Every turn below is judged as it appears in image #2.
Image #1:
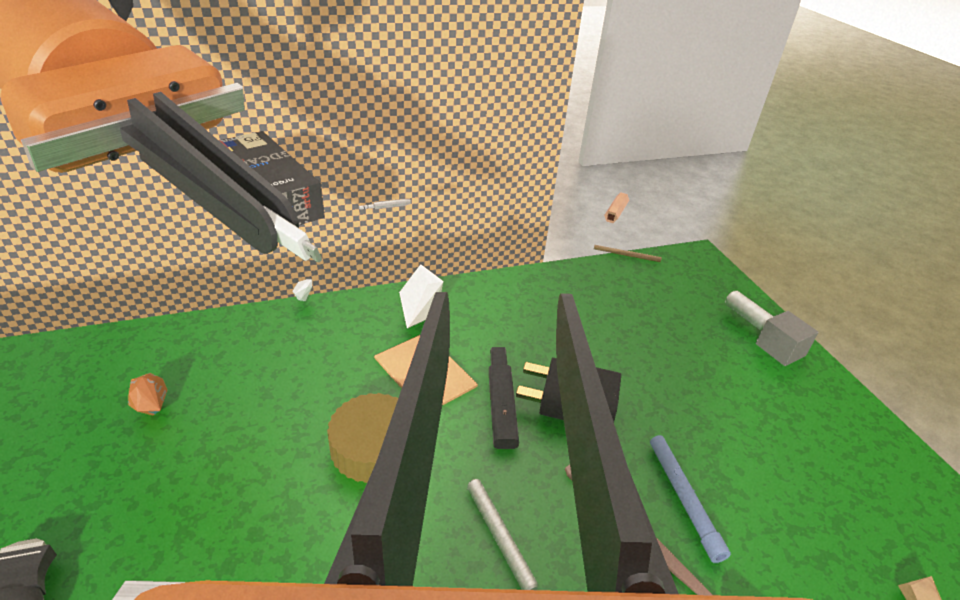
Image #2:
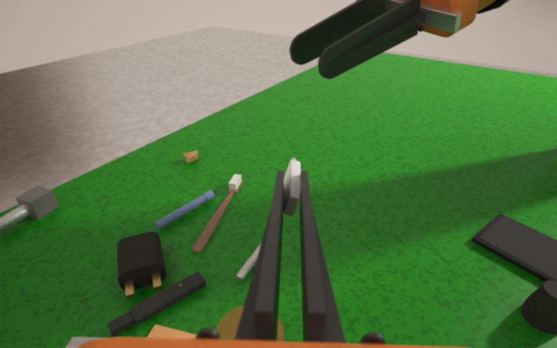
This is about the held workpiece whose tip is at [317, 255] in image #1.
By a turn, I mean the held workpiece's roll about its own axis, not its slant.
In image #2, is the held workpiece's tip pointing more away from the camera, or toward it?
Away

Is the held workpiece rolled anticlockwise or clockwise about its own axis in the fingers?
Clockwise

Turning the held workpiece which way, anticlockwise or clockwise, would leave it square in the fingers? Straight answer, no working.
Anticlockwise
